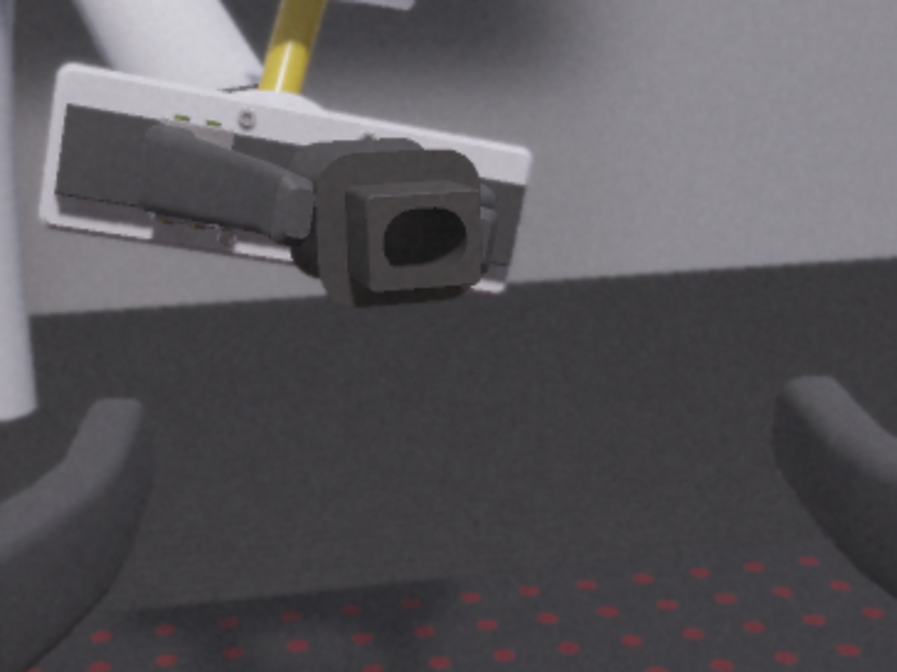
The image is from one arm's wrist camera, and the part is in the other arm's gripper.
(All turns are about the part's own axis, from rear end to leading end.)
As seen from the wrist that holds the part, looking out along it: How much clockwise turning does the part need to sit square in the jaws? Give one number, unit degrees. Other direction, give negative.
-13
